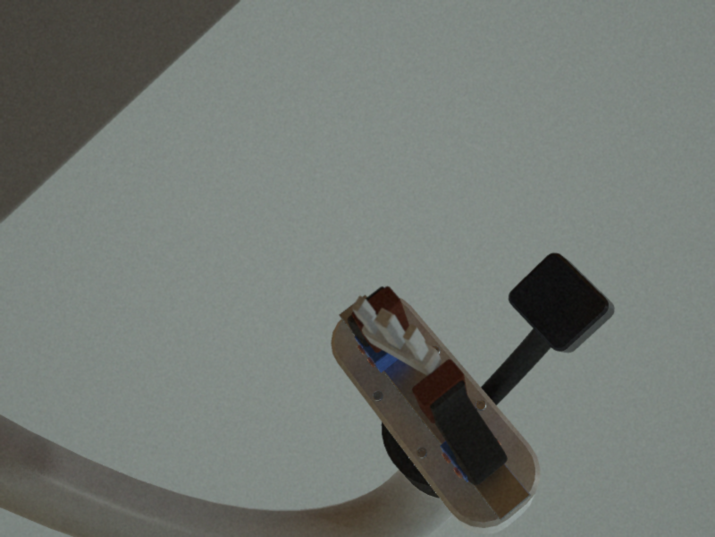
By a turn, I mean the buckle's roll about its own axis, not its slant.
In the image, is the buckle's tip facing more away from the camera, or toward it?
Toward
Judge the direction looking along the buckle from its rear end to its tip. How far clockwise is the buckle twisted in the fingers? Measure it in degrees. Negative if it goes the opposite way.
20
